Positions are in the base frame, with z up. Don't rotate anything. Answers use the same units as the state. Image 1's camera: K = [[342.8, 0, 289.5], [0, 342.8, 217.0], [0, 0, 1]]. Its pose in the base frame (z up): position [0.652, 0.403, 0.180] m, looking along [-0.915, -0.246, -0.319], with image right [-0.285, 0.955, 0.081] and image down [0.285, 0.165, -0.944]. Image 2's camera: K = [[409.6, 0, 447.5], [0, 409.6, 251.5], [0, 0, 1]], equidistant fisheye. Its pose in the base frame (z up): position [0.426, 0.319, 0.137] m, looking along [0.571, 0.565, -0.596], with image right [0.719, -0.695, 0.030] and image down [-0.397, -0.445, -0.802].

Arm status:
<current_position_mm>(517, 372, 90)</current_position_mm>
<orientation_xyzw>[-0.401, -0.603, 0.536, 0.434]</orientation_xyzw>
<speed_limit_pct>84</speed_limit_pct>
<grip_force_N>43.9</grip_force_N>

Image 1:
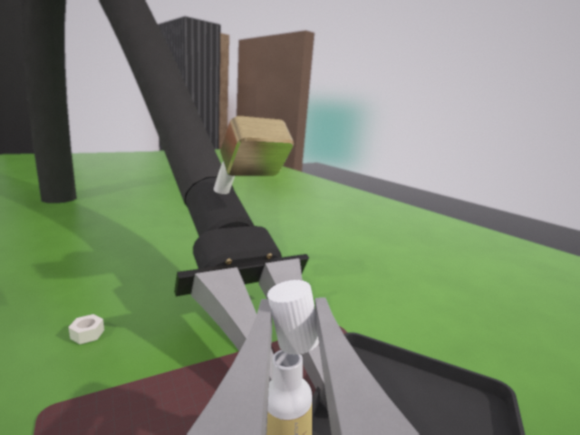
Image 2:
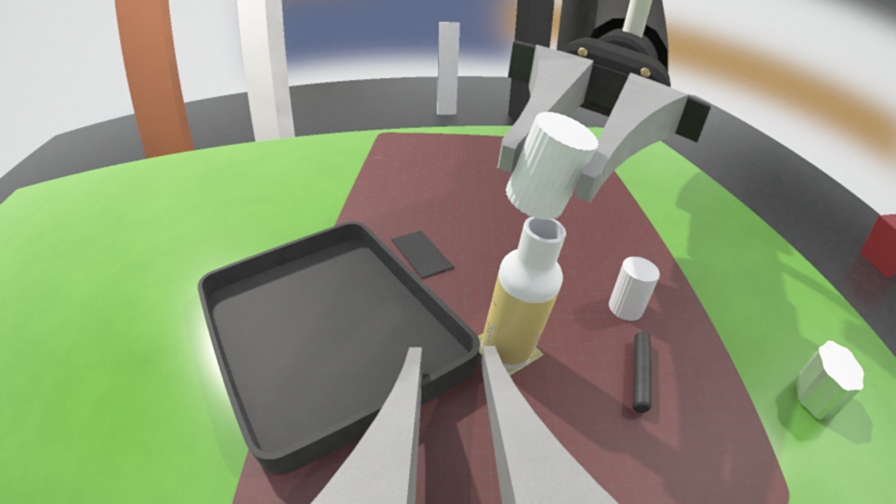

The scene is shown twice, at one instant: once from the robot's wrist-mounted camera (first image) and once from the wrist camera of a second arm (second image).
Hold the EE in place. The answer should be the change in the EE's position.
(0, 0, 0)
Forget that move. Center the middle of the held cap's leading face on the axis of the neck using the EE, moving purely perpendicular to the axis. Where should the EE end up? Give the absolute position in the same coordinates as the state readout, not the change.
(519, 367, 89)
